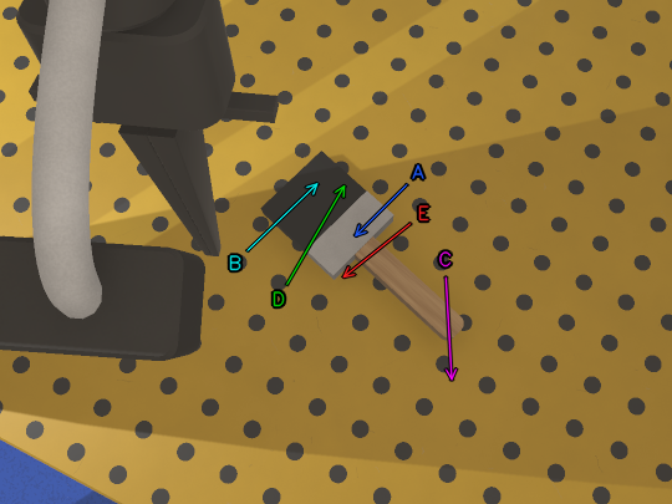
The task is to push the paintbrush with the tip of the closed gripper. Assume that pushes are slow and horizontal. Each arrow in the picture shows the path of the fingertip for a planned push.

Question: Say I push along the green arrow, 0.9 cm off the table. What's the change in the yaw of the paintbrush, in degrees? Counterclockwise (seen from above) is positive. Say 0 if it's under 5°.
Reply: -35
